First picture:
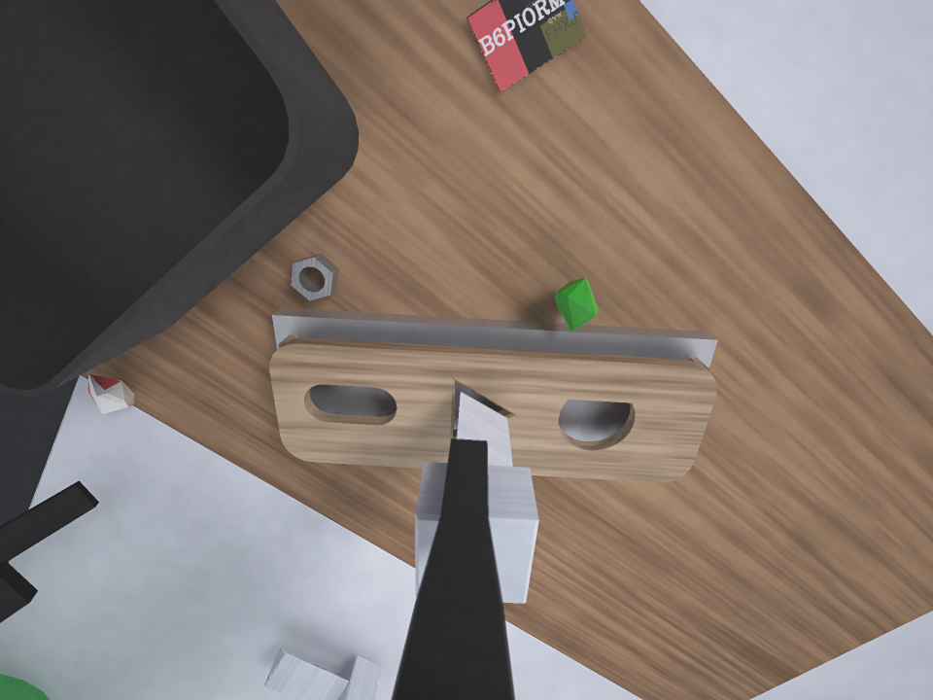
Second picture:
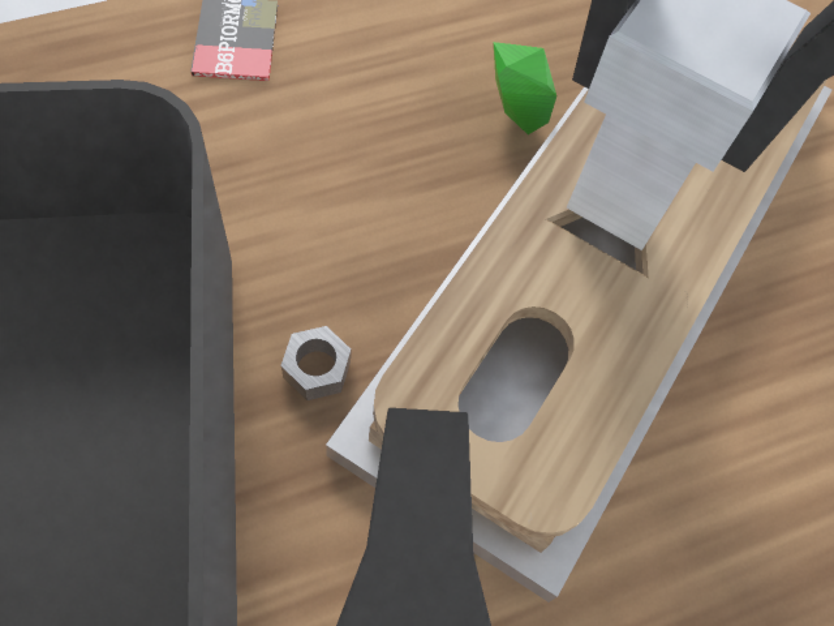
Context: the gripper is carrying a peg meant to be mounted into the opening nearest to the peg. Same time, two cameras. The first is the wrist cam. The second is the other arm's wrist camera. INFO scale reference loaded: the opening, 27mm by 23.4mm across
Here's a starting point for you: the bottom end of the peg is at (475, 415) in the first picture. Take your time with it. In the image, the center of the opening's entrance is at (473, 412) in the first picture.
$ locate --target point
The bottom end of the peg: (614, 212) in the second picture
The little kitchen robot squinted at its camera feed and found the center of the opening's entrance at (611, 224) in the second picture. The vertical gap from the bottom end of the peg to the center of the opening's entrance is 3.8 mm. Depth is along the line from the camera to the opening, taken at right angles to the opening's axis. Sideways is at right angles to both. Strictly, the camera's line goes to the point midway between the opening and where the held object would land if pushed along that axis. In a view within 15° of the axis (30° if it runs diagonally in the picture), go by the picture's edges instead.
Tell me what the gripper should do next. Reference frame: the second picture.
Move the peg 1.1 mm toward the camera. Then push it straight in.
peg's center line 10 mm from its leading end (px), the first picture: (475, 430)
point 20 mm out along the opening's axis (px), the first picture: (471, 442)
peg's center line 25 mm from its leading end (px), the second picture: (644, 154)
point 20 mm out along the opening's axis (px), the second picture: (634, 181)
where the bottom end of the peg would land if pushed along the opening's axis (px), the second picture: (610, 220)
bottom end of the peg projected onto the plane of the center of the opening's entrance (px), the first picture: (475, 410)
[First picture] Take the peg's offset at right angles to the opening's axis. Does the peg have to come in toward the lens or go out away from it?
out
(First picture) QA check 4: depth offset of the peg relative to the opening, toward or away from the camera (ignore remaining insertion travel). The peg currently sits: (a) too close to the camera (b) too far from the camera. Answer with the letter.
a
